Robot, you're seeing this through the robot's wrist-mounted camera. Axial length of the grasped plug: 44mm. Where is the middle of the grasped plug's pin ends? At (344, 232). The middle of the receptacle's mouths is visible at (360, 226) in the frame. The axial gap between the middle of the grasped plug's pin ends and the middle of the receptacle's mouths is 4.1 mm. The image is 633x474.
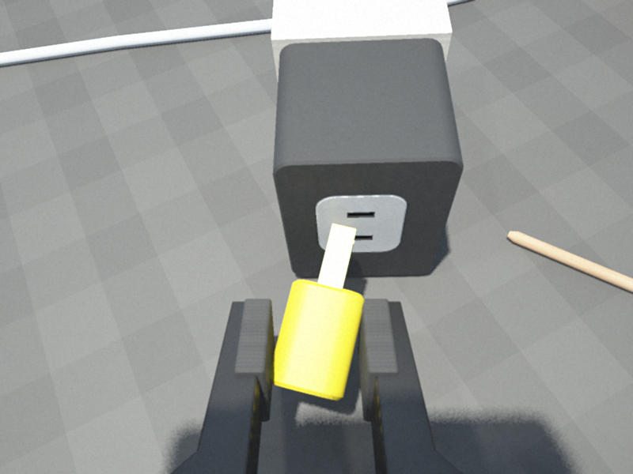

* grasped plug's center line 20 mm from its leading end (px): (327, 301)
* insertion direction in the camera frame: [0.00, -0.86, 0.51]
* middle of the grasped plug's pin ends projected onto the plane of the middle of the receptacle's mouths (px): (343, 219)
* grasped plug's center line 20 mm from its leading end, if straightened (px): (346, 298)
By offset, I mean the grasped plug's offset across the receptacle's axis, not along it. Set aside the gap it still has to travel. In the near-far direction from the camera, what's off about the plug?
It's too near the camera.
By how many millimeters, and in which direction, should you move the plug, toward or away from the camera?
4 mm away from the camera
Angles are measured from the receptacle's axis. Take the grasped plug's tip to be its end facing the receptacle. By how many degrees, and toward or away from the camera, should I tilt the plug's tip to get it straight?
15 degrees, away from the camera.
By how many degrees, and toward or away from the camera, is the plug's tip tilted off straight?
15 degrees, toward the camera.
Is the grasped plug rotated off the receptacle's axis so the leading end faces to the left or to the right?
right
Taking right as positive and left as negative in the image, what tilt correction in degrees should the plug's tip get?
-15°
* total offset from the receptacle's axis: 6 mm
